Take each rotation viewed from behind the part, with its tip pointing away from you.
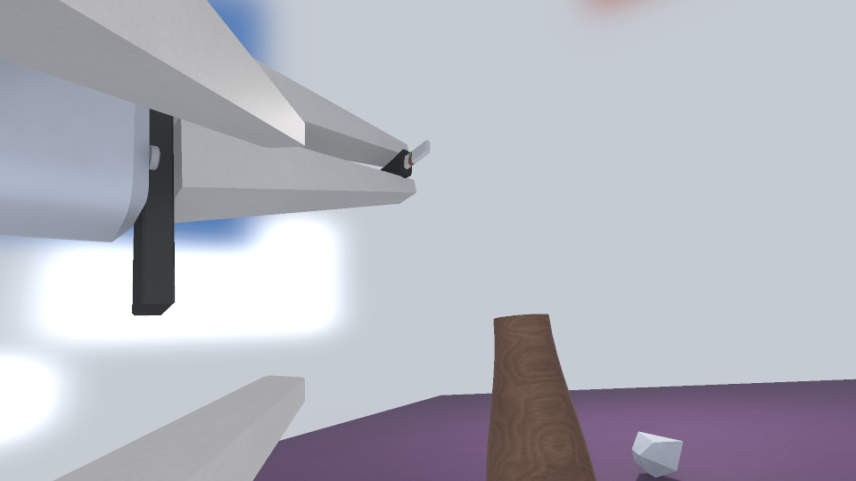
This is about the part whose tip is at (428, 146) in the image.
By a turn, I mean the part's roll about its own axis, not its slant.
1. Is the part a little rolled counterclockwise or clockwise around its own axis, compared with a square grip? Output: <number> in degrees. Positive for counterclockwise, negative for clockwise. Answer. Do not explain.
16.0
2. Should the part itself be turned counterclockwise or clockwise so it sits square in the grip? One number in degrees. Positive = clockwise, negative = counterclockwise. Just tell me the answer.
16.0
